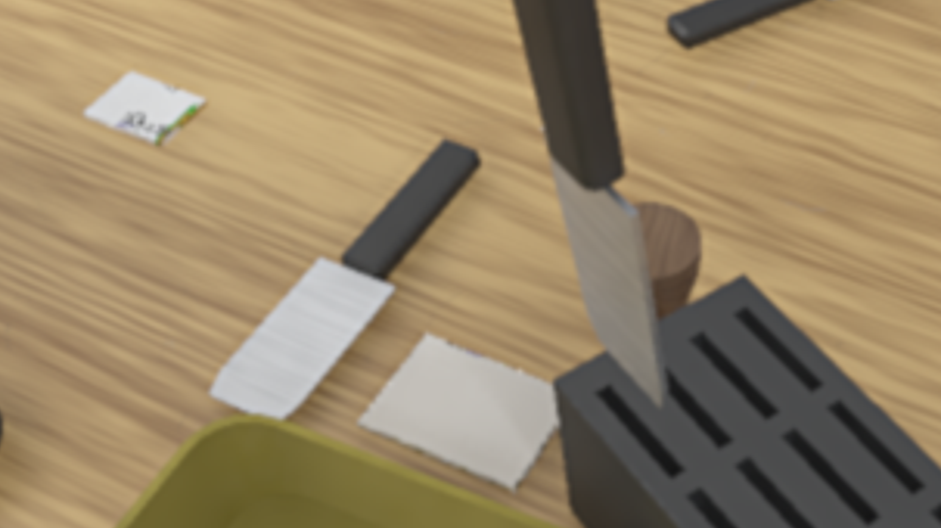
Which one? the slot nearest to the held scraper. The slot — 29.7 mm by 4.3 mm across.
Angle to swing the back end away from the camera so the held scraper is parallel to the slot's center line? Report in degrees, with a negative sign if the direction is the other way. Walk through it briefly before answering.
Tip at (631, 373)
50 mm back along its center line: (595, 202)
If it were straight, that would be at (624, 196)
The difference has a component of 4.9 px nearer to the camera
At about 4.09 px/mm, that's 4.9 / 4.09 = 1.2 mm
Its back end leans asin(1.2 / 50) = 1° that way, so its tip points further from the camera
Final answer: +1
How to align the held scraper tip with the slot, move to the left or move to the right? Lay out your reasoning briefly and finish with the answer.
Tip at (631, 373), slot at (639, 430)
Gap along the axis ≈ 18.8 mm
Pushed straight in, it lands at (633, 424)
Its miss has a component of 6.1 px to the left
Scale that way ≈ 4.42 px/mm
Offset = 6.1 / 4.42 = 1.4 mm
Final answer: Right
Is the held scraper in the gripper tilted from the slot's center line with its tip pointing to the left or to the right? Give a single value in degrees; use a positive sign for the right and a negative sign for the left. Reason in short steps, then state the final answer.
Tip at (631, 373)
50 mm back along its center line: (595, 202)
If it were straight, that would be at (624, 196)
The difference has a component of 29.3 px to the left
At about 5.74 px/mm, that's 29.3 / 5.74 = 5.1 mm
Its back end leans asin(5.1 / 50) = 6° that way, so its tip points to the right
Final answer: +6
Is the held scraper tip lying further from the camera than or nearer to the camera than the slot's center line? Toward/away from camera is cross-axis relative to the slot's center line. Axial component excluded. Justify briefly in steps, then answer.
Tip at (631, 373), slot at (639, 430)
Gap along the axis ≈ 18.8 mm
Pushed straight in, it lands at (633, 424)
Its miss has a component of 6.1 px further from the camera
Scale that way ≈ 3.61 px/mm
Offset = 6.1 / 3.61 = 1.7 mm
Final answer: Further
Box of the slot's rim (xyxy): [594, 384, 686, 479]
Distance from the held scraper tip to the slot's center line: 2.2 mm
